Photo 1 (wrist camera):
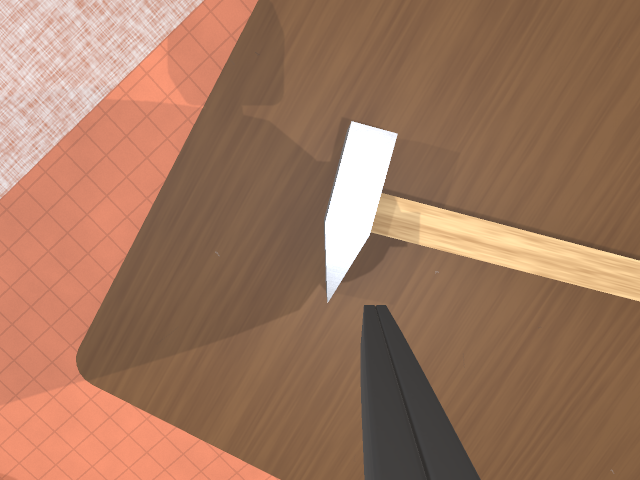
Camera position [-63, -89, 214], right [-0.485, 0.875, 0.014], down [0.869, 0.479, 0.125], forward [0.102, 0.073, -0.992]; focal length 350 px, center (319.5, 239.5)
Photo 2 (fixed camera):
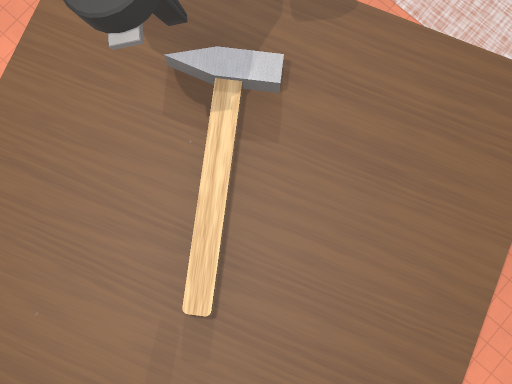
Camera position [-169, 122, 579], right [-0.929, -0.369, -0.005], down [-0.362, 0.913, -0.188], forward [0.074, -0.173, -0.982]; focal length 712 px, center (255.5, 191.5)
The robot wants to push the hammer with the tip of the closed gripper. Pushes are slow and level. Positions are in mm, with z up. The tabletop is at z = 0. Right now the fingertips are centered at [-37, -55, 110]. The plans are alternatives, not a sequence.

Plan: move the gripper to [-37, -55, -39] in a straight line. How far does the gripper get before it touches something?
About 83 mm

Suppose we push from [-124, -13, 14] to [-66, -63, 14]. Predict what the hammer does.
It slides, and turns clockwise by about 25° (seen from above).

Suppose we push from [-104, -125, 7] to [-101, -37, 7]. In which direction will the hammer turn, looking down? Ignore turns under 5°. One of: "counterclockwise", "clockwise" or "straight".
clockwise

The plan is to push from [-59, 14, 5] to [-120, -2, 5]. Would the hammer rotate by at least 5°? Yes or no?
Yes

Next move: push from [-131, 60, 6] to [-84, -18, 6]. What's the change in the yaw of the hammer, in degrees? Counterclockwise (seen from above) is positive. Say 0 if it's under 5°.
-20

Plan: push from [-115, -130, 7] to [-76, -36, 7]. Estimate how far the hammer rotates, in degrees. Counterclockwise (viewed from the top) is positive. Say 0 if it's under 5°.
-32

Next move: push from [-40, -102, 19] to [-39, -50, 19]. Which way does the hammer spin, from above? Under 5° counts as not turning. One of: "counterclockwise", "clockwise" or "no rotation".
counterclockwise

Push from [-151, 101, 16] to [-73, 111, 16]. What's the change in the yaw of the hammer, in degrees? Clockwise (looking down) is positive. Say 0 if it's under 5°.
19

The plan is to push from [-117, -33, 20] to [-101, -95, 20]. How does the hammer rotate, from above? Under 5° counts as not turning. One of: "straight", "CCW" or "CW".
CCW

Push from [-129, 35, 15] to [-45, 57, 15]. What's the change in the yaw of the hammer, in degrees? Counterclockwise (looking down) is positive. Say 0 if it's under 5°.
-34

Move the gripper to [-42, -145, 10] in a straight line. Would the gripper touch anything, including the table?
No

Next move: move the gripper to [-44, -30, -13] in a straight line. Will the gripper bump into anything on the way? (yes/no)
yes
